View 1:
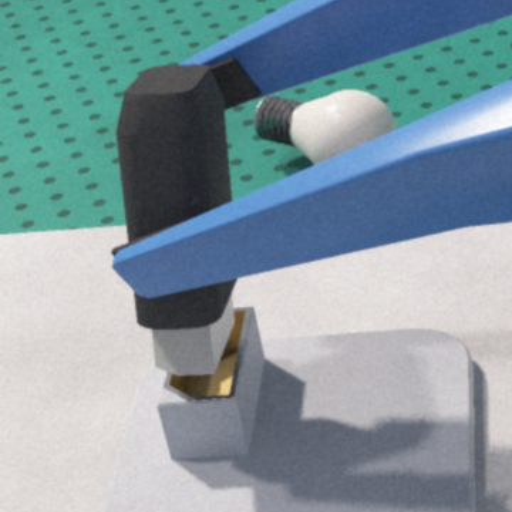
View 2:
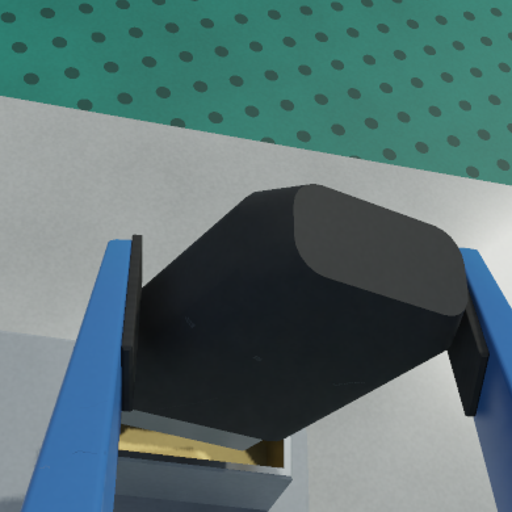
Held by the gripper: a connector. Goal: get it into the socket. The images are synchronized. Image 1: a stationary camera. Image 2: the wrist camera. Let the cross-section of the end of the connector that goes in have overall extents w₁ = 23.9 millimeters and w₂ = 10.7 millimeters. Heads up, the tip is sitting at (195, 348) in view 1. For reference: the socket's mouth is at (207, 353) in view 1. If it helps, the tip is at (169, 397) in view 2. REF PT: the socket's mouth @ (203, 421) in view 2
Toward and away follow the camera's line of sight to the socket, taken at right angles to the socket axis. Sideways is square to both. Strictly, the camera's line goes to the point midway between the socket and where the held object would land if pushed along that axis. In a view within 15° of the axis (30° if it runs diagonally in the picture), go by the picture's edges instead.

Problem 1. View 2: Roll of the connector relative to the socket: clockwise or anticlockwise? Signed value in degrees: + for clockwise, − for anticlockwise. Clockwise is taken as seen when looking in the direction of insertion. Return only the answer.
-1
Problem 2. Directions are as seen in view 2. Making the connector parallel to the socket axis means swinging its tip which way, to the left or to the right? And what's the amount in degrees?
16° right
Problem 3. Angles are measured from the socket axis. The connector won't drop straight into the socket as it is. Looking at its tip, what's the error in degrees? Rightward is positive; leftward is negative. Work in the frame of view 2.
-16°
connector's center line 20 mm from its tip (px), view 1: (184, 242)
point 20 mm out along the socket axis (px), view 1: (186, 265)
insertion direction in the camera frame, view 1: [0.07, 0.83, 0.56]
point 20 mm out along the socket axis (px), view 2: (237, 359)
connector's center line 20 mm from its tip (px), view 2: (243, 346)
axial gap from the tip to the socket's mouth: 6 mm
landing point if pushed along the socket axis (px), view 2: (161, 415)
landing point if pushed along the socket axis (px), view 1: (201, 374)
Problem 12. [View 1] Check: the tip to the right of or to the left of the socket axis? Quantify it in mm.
2 mm left
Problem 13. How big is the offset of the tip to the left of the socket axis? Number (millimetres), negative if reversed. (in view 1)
2
